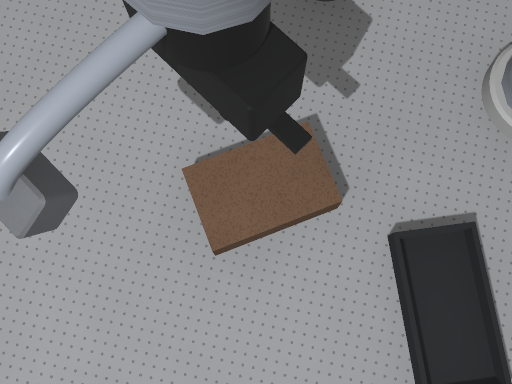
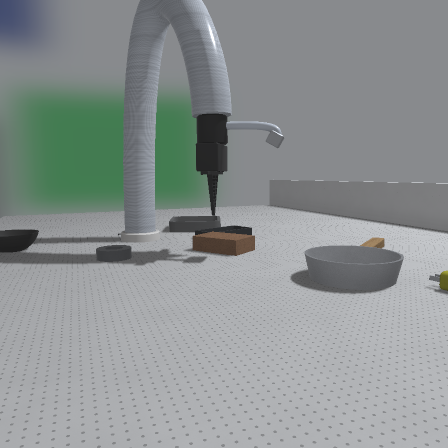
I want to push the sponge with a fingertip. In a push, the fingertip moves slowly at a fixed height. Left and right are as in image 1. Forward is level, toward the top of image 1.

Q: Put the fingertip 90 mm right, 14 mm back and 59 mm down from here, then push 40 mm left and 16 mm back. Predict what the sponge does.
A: It slides along with almost no turn.
